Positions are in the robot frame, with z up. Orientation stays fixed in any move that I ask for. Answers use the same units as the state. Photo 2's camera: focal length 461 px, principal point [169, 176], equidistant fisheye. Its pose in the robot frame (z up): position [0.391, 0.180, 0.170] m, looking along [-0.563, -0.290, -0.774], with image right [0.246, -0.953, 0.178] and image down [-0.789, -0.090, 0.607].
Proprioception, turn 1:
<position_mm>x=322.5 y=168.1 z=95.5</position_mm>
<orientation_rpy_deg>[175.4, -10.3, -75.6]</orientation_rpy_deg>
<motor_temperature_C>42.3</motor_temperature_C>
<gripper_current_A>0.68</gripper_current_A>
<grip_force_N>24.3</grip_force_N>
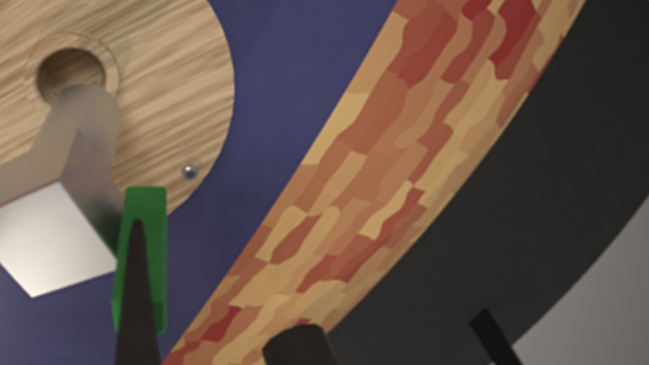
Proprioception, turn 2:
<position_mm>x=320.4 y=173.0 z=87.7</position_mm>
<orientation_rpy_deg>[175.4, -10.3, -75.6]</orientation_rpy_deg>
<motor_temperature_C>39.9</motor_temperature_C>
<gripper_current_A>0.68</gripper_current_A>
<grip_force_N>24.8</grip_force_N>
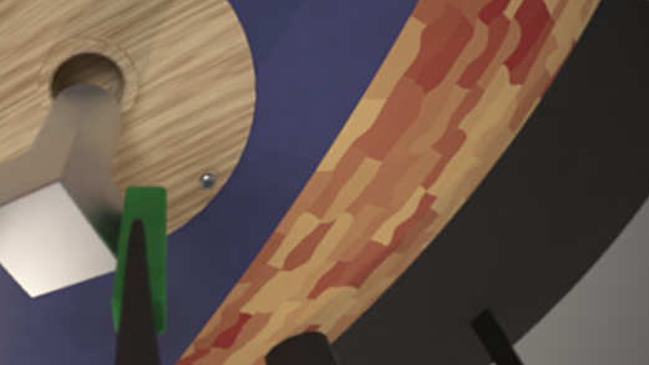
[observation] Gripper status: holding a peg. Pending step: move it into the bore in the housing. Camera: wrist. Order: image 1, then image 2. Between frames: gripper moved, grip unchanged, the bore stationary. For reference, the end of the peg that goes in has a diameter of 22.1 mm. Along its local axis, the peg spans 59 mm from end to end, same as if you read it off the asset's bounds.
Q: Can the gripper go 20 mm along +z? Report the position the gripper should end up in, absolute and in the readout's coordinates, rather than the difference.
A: x=320.4 y=173.0 z=107.7
